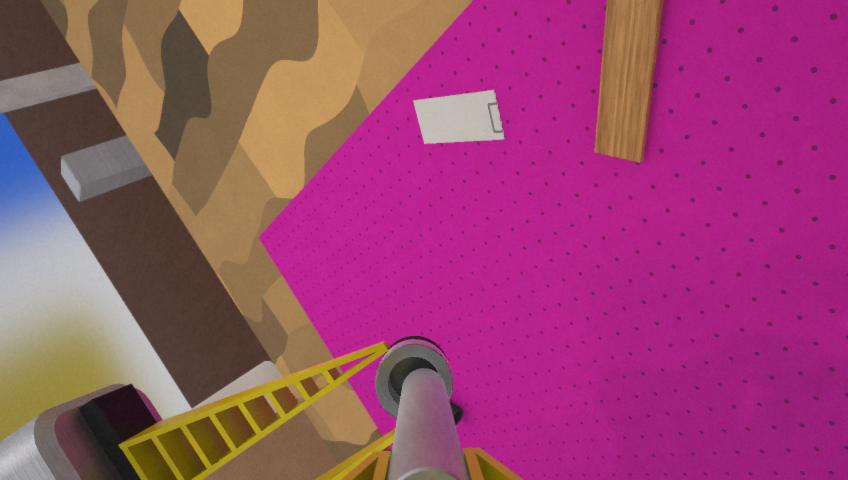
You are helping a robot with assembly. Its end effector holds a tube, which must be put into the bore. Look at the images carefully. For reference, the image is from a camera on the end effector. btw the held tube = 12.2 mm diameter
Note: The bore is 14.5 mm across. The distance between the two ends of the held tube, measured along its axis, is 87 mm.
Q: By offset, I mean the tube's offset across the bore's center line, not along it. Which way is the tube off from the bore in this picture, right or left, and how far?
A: Right, 2.7 mm
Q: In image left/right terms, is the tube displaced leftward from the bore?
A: No
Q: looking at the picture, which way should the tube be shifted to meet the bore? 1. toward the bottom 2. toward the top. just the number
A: 2
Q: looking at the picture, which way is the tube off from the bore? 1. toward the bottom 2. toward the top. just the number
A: 1
